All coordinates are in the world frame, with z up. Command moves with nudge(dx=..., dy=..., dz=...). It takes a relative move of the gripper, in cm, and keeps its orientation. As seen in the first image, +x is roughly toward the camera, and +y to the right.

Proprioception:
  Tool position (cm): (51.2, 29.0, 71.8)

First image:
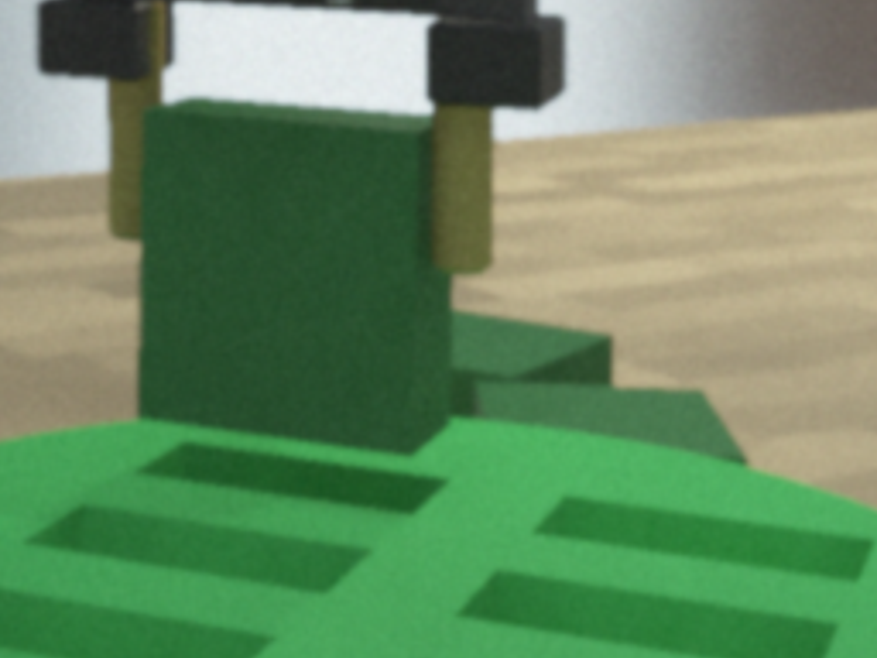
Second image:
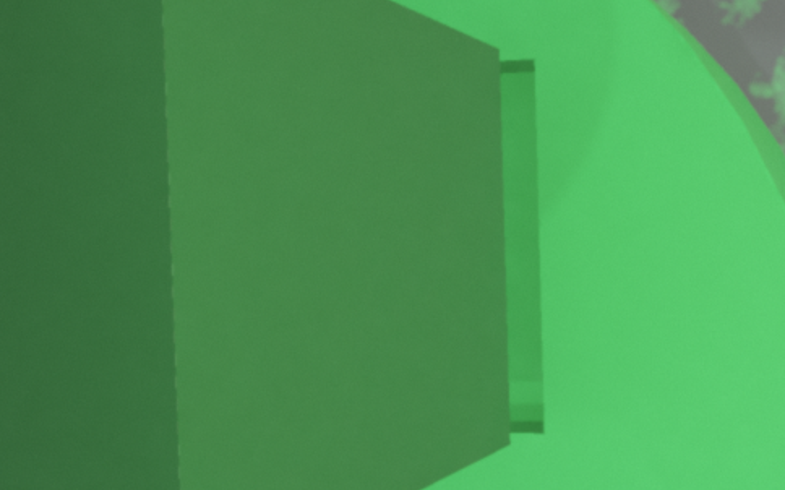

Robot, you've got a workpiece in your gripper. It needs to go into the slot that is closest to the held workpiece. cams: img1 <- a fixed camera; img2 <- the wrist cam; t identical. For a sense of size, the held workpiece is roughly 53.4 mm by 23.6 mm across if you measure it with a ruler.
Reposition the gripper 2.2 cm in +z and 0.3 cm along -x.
nudge(dx=-0.3, dy=0.0, dz=2.2)
